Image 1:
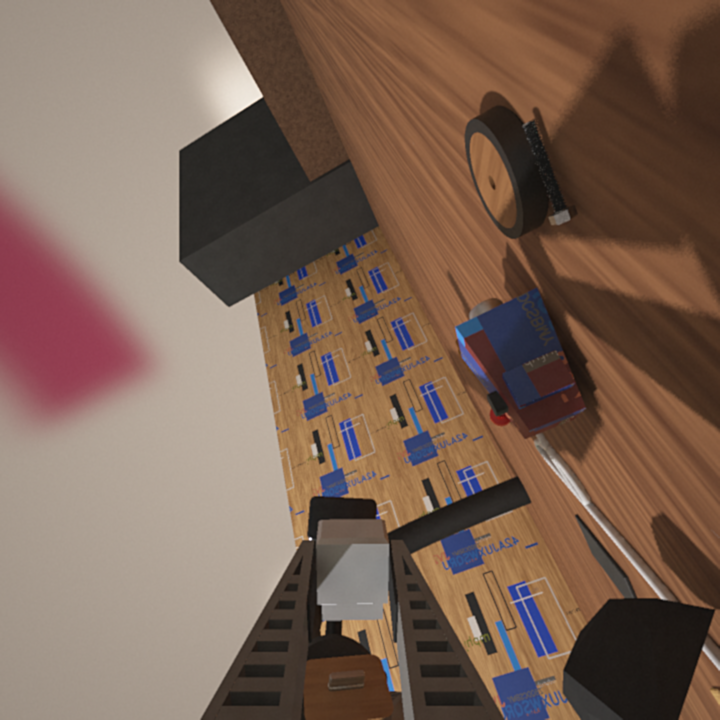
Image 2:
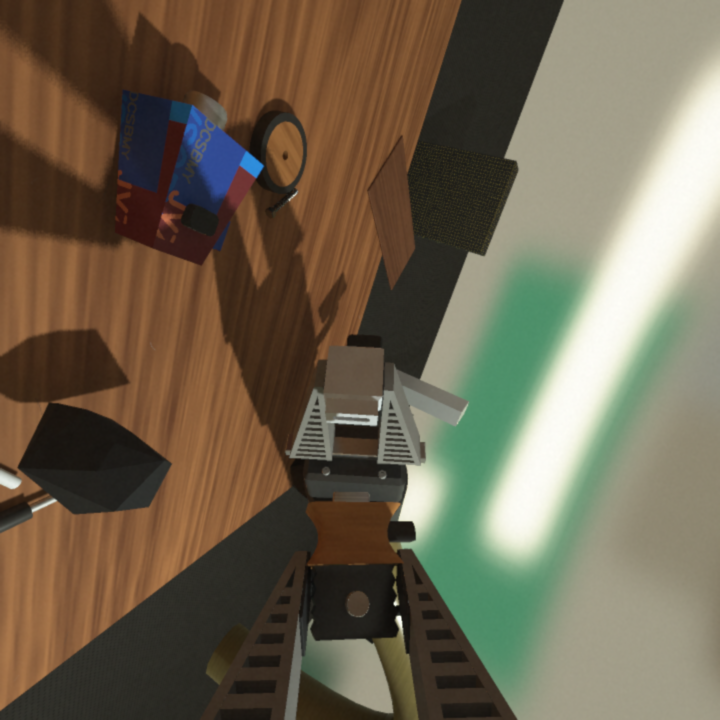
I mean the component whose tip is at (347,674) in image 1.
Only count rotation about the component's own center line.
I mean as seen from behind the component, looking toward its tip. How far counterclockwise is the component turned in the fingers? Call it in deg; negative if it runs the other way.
-9
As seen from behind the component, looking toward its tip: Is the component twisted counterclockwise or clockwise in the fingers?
Clockwise
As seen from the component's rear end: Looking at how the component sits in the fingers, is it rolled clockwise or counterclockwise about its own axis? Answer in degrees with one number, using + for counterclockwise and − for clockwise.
-9
